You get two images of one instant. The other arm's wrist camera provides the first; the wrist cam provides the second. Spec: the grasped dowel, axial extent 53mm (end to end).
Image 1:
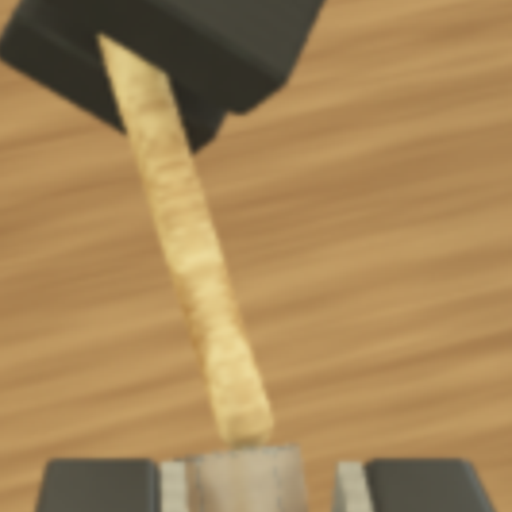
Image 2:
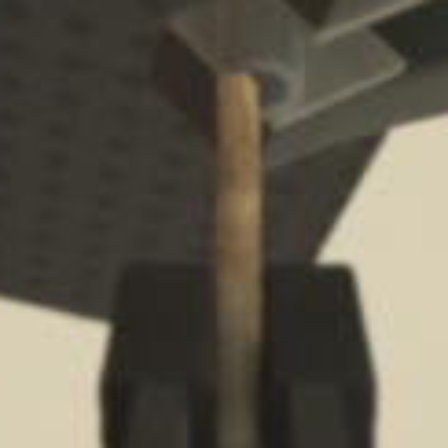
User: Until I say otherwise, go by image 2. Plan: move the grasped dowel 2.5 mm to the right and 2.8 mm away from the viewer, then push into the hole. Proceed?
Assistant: Not yet. Swing the grasped dowel's rear end 11° toward the viewer, pivoting on its tip. Then make that move, and push it straight in.
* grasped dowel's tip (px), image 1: (253, 450)
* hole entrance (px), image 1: (234, 453)
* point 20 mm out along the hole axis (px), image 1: (203, 198)
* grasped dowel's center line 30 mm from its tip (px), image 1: (142, 91)
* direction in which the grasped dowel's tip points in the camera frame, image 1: [0.29, 0.95, -0.11]
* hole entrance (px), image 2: (260, 91)
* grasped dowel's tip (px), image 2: (238, 75)
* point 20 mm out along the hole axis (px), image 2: (263, 235)
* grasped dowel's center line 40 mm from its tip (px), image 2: (238, 424)
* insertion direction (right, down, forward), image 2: [-0.01, -0.83, 0.55]
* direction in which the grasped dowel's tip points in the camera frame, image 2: [0.00, -0.92, 0.39]
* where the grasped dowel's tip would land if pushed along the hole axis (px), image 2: (238, 74)
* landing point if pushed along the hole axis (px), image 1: (253, 452)
